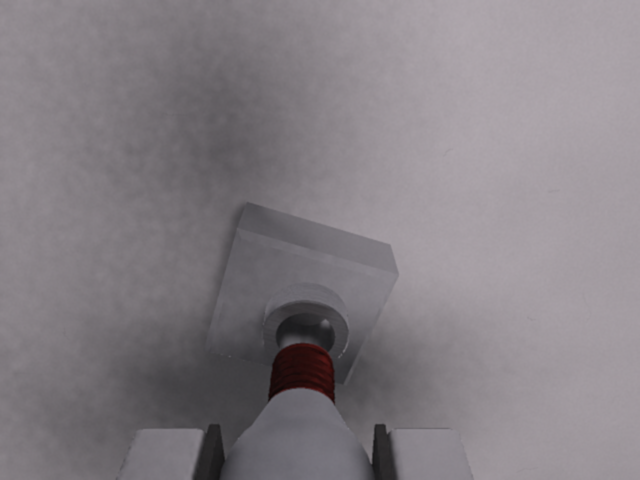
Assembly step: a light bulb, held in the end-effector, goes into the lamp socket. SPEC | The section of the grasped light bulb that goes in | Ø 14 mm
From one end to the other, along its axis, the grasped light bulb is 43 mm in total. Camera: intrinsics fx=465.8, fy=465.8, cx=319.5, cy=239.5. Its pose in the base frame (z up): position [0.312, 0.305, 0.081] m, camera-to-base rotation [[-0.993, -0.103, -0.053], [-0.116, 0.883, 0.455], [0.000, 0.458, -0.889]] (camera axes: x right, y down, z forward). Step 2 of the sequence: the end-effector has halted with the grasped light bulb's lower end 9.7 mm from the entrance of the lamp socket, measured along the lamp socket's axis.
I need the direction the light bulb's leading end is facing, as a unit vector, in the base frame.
[0.00, 0.00, -1.00]
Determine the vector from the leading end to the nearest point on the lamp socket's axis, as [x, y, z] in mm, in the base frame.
[-0.2, 0.0, 0.0]
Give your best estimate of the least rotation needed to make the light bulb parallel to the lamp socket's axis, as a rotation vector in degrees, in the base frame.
[0, 0, 0]
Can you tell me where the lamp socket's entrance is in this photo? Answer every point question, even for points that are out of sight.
(305, 337)
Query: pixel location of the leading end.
(303, 365)
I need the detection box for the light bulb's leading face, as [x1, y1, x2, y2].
[273, 341, 333, 387]
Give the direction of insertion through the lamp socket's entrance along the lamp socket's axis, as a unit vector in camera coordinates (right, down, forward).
[0.00, -0.46, 0.89]
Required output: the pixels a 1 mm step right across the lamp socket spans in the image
4.1
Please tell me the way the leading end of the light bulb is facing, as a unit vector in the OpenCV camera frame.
[0.00, -0.46, 0.89]
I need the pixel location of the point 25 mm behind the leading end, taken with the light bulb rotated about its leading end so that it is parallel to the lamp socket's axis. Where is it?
(298, 464)
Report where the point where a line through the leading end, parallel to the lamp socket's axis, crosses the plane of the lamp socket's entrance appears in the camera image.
(304, 337)
